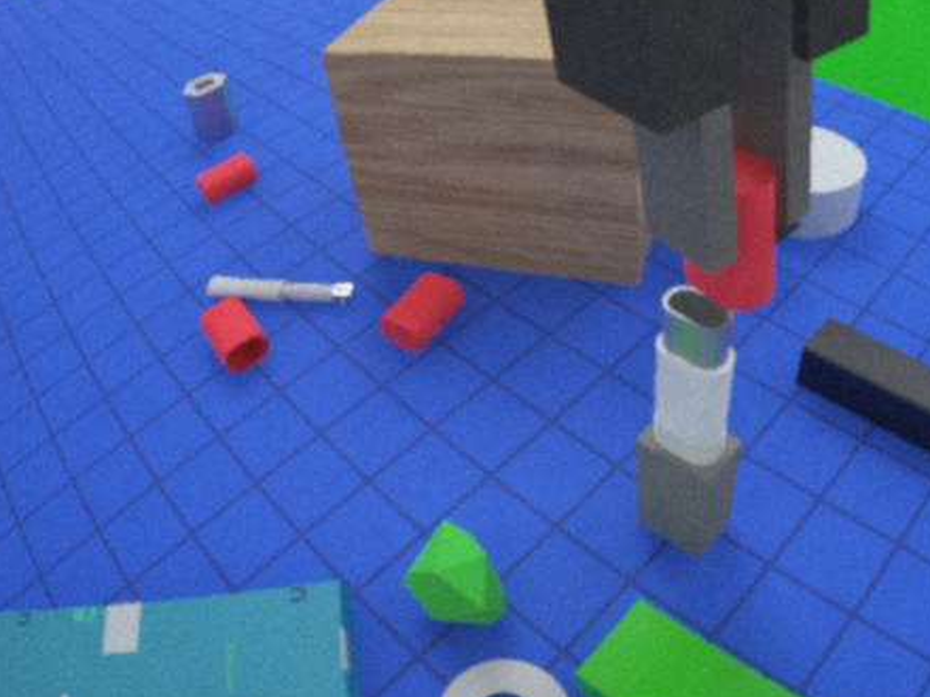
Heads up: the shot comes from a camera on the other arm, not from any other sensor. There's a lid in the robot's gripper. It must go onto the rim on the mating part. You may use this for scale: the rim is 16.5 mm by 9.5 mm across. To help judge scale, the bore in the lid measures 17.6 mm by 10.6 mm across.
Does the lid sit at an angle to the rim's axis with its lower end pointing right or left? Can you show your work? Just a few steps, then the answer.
Lower end at [729, 281]
10 mm back along its center line: [727, 245]
If it were straight, that would be at [733, 245]
The difference has a component of 5.4 px left
At about 4.89 px/mm, that's 5.4 / 4.89 = 1.1 mm
Its rear end leans asin(1.1 / 10) = 6° that way, so its lower end points right
So: Right

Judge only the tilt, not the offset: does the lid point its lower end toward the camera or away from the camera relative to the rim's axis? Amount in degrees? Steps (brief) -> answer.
Lower end at [729, 281]
10 mm back along its center line: [727, 245]
If it were straight, that would be at [733, 245]
The difference has a component of 0.4 px toward the camera
At about 3.06 px/mm, that's 0.4 / 3.06 = 0.1 mm
Its rear end leans asin(0.1 / 10) = 1° that way, so its lower end points away from the camera
So: Away, 1 degree

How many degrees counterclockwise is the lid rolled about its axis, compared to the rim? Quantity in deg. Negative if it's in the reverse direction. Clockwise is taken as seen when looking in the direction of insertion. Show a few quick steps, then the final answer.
Across its lower end, its midline runs from [707, 297] to [751, 266]
Matched to the rim, that would run from [712, 300] to [746, 263]
So it's rolled about 12° clockwise
So: -12
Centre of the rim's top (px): [698, 307]
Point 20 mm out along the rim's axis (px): [702, 236]
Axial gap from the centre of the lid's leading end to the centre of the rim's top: 8.2 mm
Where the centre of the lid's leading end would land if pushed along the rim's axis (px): [727, 309]
